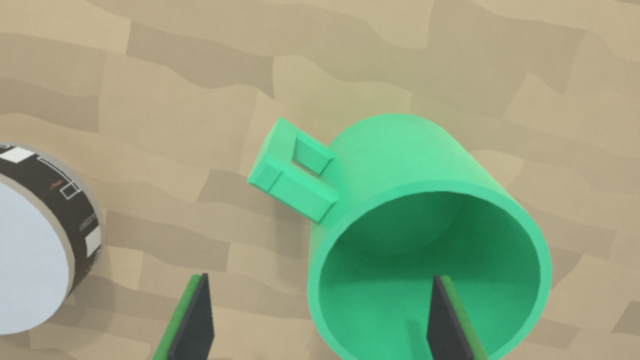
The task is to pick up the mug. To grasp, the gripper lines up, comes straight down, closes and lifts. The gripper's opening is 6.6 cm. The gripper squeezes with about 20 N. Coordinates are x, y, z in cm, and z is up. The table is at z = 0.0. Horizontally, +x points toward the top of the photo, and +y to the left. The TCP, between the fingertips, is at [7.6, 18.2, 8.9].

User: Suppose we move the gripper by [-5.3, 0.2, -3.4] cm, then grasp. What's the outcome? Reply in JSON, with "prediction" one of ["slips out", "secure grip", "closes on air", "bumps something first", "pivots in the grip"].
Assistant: {"prediction": "closes on air"}

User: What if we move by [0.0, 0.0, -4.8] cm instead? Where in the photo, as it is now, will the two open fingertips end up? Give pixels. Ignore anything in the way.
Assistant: [239, 229] and [402, 230]
